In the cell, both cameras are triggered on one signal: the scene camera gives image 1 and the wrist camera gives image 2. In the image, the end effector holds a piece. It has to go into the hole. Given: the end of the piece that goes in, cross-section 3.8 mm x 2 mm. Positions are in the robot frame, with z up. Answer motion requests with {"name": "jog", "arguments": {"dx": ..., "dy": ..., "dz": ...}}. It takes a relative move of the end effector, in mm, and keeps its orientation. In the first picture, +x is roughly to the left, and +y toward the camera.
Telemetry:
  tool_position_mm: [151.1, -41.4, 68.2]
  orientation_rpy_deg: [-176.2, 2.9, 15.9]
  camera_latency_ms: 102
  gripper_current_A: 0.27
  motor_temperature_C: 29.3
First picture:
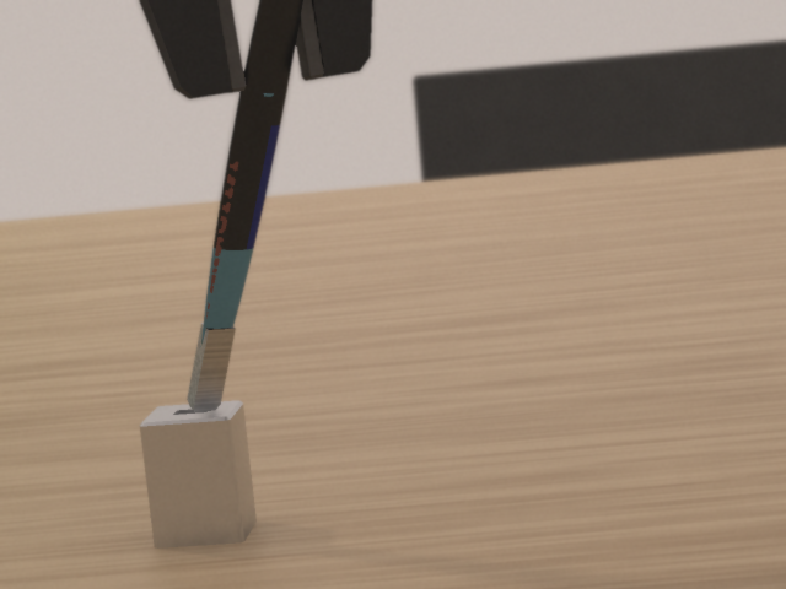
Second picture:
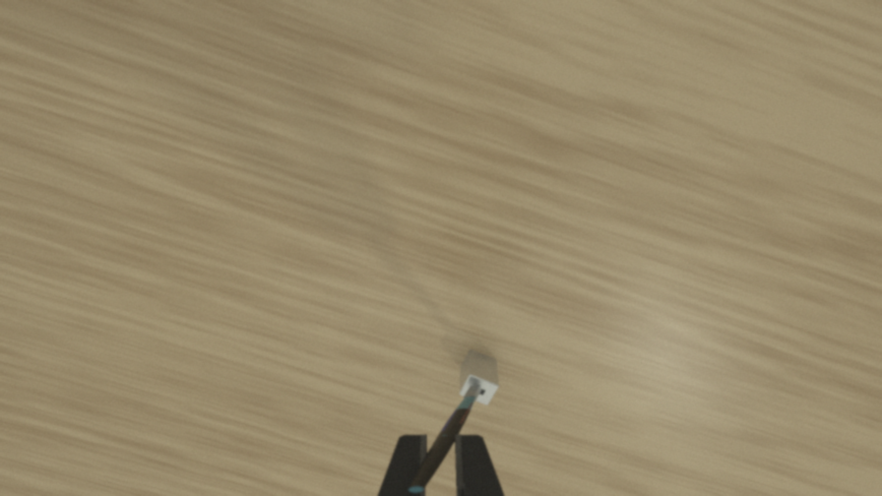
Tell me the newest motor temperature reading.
29.3 C
